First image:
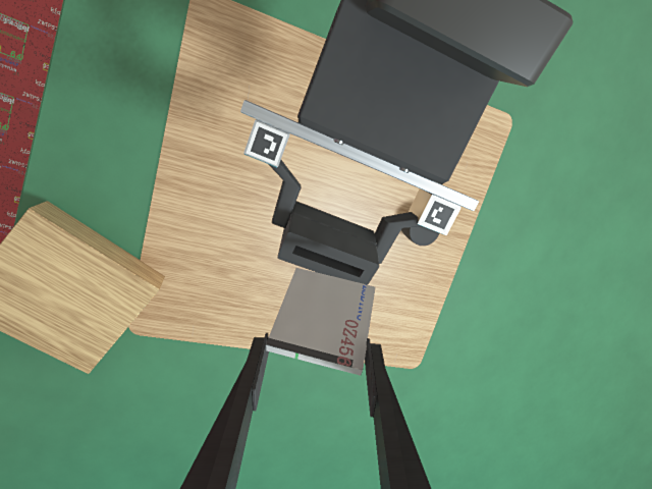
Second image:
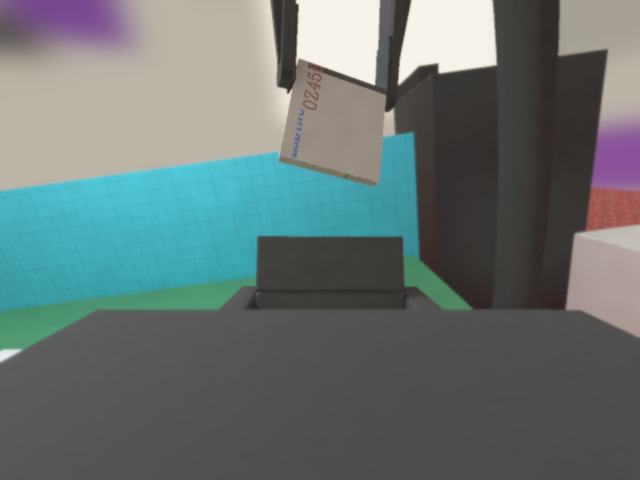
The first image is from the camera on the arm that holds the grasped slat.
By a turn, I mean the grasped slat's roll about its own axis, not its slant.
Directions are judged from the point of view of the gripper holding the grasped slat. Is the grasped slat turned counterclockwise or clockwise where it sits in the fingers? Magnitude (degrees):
Clockwise, 5 degrees

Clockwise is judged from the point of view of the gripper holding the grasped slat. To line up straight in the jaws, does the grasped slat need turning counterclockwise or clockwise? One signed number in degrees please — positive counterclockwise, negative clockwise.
+5

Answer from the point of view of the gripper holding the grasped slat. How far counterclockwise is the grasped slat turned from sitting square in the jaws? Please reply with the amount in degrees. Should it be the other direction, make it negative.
-5
